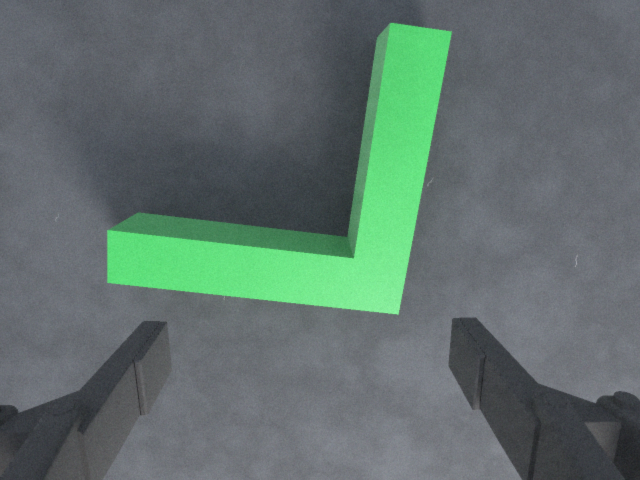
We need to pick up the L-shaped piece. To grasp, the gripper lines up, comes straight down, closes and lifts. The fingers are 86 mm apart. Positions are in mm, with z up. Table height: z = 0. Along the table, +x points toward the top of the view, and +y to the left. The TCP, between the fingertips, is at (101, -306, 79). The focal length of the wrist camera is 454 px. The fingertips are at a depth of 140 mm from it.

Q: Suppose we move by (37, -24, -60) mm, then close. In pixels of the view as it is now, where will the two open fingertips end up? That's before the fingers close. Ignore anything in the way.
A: (262, 191) and (470, 190)

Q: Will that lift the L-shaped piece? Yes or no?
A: Yes

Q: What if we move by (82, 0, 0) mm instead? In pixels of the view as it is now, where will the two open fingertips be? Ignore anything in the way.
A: (141, 59) and (473, 59)

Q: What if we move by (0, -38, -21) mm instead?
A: (295, 314) and (536, 311)

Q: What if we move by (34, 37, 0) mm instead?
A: (26, 239) and (330, 236)

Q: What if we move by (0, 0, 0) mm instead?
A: (170, 345) and (450, 342)

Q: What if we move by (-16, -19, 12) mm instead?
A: (227, 413) and (520, 409)

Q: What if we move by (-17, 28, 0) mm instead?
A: (84, 395) and (357, 391)

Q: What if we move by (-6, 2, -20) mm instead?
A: (183, 332) and (426, 329)
